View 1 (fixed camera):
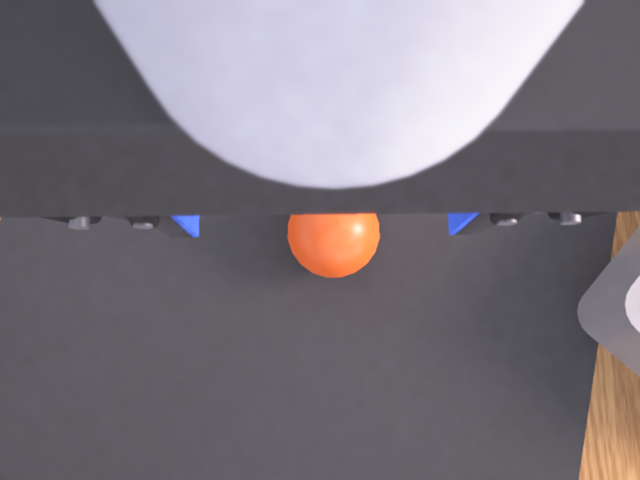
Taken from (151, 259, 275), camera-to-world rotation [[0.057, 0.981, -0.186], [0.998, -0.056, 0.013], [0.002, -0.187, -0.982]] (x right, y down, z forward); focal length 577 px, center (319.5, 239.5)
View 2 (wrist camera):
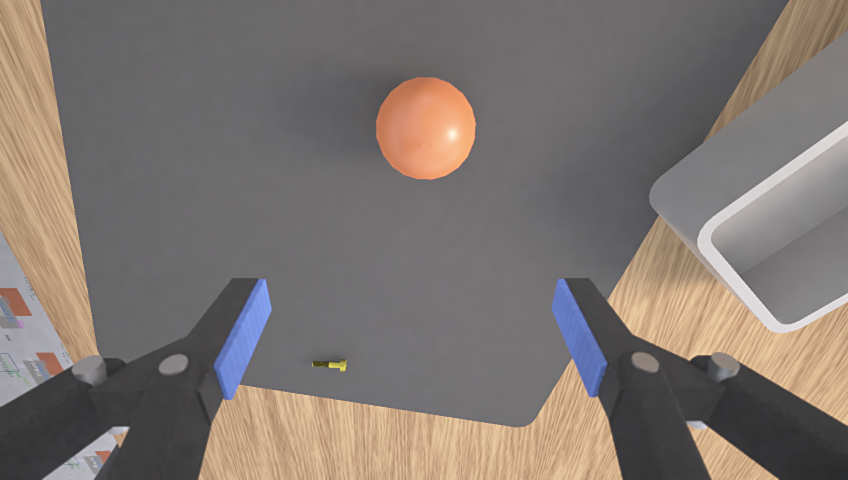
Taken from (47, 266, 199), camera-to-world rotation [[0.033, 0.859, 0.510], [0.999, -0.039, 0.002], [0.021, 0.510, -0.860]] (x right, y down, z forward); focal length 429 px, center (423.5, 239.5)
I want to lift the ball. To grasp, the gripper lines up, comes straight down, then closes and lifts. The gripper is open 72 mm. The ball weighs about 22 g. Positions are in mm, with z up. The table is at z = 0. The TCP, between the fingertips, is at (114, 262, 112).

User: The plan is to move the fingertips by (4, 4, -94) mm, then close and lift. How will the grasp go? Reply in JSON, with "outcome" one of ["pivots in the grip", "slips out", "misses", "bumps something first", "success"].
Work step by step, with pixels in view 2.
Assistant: Open fingertips: (342, 169) and (503, 170)
Their height above the table: 18 mm
Way in: clear.
The fingers overlap it by 18 mm from their tips.
They meet a corner or a slope.
That's too steep for friction to hold.
Answer: {"outcome": "slips out"}
